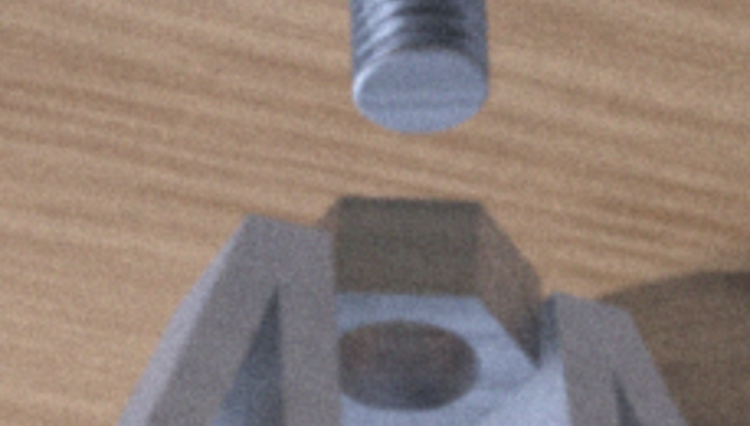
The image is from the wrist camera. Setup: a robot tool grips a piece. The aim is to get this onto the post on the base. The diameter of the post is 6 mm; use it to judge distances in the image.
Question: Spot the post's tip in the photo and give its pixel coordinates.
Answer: (421, 94)
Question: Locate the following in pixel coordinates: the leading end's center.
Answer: (407, 267)
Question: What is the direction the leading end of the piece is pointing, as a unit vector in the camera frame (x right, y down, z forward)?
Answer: [0.09, -0.84, 0.53]
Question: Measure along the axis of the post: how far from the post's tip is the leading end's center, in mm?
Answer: 7.6 mm
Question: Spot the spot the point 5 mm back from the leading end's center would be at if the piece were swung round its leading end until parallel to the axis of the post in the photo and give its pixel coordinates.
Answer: (411, 370)
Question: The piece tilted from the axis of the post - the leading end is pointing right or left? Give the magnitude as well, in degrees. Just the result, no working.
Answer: Right, 4°
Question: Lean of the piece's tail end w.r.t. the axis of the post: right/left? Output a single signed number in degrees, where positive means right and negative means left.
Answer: -4
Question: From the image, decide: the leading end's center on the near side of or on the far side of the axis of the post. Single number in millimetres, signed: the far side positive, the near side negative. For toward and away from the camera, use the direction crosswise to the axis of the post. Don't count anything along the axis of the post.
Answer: 1.6
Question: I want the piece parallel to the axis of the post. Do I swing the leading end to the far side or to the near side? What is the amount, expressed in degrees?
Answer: Near side, 4°
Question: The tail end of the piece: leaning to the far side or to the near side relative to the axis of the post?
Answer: Near side
